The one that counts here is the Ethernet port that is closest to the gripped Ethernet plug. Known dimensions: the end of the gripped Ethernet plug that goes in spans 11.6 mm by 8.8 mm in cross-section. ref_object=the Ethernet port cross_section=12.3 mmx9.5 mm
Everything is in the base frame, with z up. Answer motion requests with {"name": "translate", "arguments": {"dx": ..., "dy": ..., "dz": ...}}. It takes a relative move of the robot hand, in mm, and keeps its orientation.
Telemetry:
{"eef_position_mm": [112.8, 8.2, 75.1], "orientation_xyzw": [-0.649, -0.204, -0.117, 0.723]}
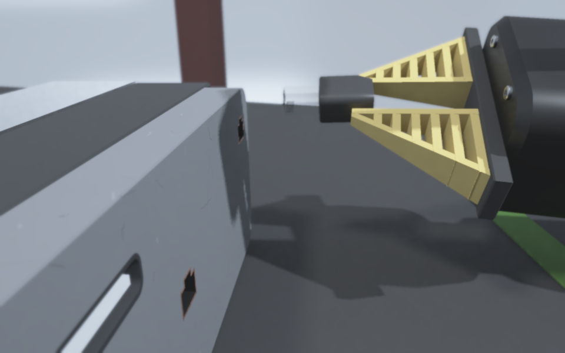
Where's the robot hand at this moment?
[112.8, 8.2, 75.1]
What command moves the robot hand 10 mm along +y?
{"name": "translate", "arguments": {"dx": 0.0, "dy": 10.0, "dz": 0.0}}
